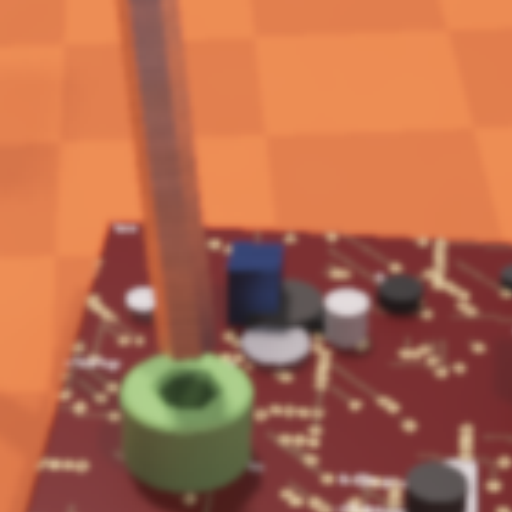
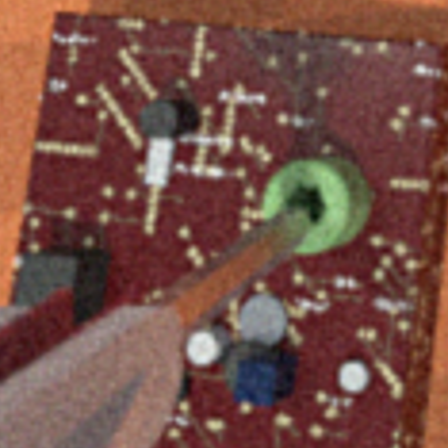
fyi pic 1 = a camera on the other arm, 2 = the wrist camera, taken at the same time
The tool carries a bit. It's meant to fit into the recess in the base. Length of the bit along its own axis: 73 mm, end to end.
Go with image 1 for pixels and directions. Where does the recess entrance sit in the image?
[186, 388]
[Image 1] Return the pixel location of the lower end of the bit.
[188, 350]
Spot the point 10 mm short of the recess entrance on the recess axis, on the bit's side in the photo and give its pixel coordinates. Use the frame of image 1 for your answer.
[185, 302]
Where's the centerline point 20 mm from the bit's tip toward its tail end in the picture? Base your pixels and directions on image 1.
[165, 155]
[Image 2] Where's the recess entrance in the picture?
[304, 206]
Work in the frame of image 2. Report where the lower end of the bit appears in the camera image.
[293, 225]
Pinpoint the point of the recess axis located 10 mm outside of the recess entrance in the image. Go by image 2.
[270, 215]
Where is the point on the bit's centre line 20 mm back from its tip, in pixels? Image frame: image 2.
[233, 270]
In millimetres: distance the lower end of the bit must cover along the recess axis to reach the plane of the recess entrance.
2.9 mm
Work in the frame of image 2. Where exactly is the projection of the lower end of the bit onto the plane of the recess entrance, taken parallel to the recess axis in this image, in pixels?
[303, 223]
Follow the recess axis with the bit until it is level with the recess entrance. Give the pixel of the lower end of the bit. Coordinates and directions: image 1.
[188, 375]
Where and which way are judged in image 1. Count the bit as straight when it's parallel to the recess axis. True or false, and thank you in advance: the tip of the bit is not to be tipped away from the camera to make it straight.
False
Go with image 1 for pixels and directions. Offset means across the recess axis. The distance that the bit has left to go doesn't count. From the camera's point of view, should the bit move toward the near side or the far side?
Toward the near side.
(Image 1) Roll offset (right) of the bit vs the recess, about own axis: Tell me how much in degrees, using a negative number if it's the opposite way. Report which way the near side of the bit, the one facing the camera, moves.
6
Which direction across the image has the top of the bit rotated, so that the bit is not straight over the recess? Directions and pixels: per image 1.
Left
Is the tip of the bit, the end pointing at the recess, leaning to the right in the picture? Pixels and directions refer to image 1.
Yes
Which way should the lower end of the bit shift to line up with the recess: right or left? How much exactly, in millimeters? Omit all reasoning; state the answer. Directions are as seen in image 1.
0.2 mm left
